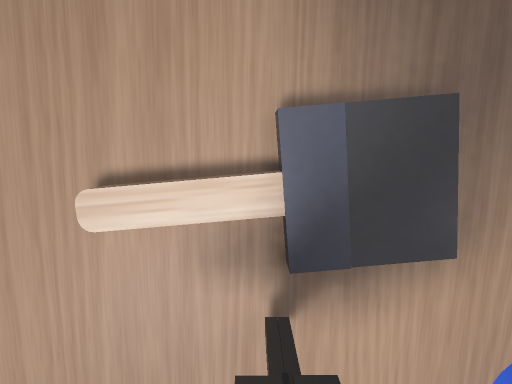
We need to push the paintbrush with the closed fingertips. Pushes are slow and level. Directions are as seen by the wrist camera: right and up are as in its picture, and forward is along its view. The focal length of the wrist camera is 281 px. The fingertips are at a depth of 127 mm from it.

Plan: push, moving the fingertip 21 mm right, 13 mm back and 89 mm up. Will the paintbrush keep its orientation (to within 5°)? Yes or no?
Yes
